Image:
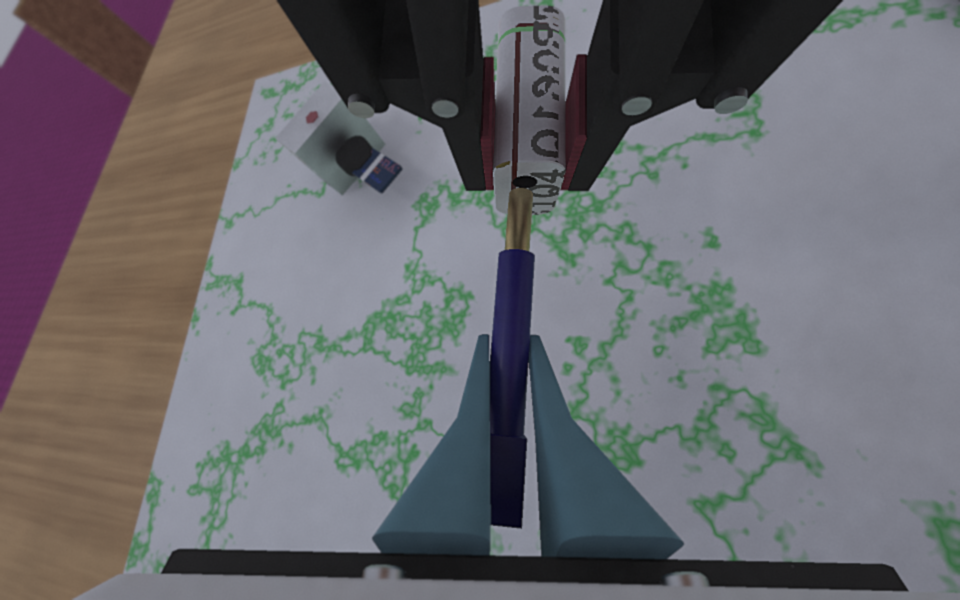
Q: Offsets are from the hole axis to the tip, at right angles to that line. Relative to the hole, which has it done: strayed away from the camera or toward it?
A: away
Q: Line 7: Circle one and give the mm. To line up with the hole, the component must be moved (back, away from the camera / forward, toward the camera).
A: Forward, toward the camera, 1 mm
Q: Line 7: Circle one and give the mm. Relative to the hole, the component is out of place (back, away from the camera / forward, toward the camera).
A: Back, away from the camera, 1 mm
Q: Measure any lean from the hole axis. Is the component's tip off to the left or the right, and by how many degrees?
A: The right, 3°
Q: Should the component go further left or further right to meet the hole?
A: right
